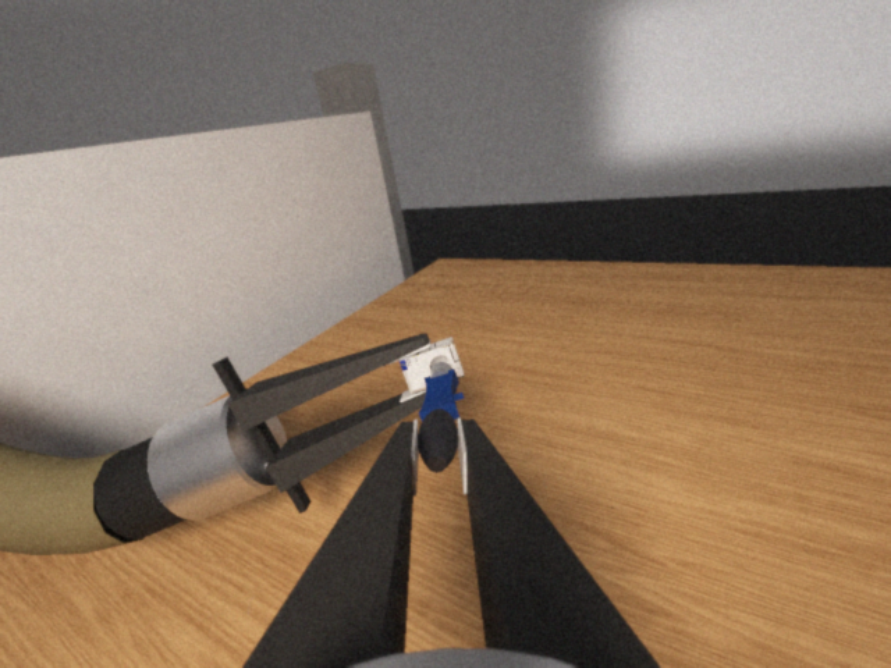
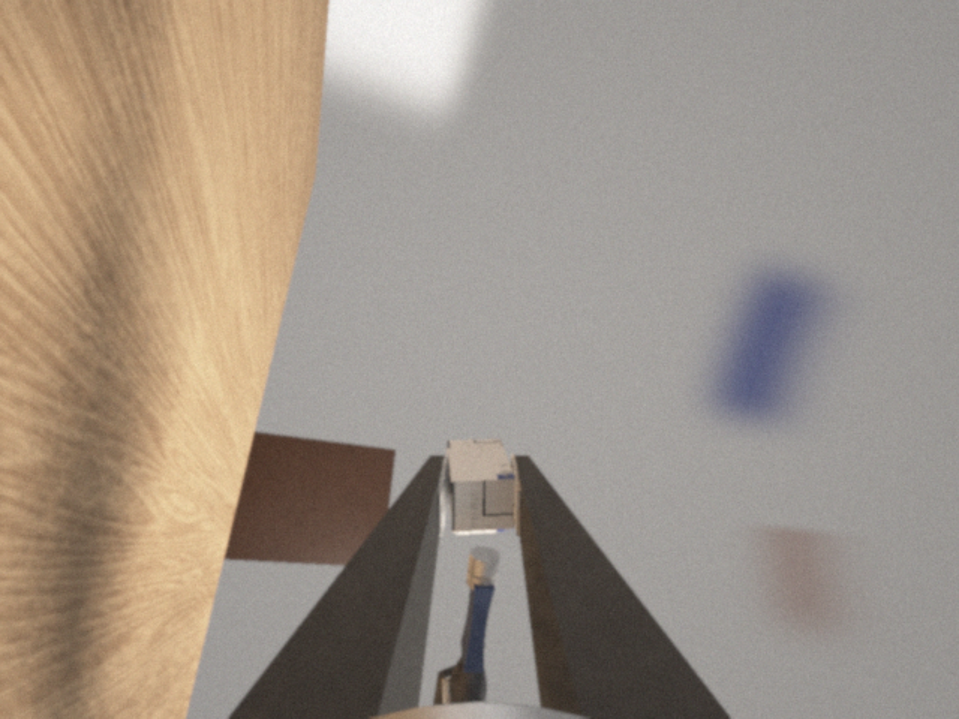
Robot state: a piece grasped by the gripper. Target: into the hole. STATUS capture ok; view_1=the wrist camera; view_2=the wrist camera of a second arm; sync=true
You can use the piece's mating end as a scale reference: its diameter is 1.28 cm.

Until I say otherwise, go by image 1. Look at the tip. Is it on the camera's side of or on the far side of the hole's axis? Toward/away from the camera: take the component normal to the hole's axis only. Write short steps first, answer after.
Image 1: tip at (442, 372), hole at (441, 366)
Image 2: tip at (485, 554), hole at (477, 502)
Let g be the gap along the axis, d the offset away from image 1's camera, and s the offset to the right in image 1
s ≈ 0.2 mm
In image 1 it looks 3.2 mm out along the axis: 0.27 g + 0.96 d = 3.2
In image 2 it looks 20.7 mm out along the axis: 0.86 g + 0.17 d - 0.47 s = 20.7
Solving: g = 24.9 mm, d = -3.7 mm
So: camera's side
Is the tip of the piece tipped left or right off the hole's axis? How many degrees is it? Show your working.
Tip at (442, 372)
50 mm back along its center line: (439, 418)
If it were straight, that would be at (444, 403)
The difference has a component of 6.6 px left
At about 2.26 px/mm, that's 6.6 / 2.26 = 2.9 mm
Its tail end leans asin(2.9 / 50) = 3° that way, so its tip points right
So: right, 3 degrees
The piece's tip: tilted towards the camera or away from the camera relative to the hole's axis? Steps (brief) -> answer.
If it were straight, the piece would be seen about 16° from end-on
It's seen about 25° from end-on
Its tail end leans 25 - 16 = 9° away from the camera, so its tip points towards the camera
So: towards
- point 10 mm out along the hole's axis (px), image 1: (441, 370)
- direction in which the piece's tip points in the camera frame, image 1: [0.02, -0.35, 0.94]
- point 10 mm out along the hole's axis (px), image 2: (477, 524)
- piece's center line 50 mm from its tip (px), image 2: (470, 662)
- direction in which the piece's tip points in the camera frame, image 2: [0.12, -0.98, -0.14]
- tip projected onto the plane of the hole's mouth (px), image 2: (485, 500)
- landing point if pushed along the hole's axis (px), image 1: (441, 360)
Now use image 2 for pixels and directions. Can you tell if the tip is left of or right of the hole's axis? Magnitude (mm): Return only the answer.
right, 3.2 mm
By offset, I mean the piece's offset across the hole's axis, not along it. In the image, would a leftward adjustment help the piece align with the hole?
Yes
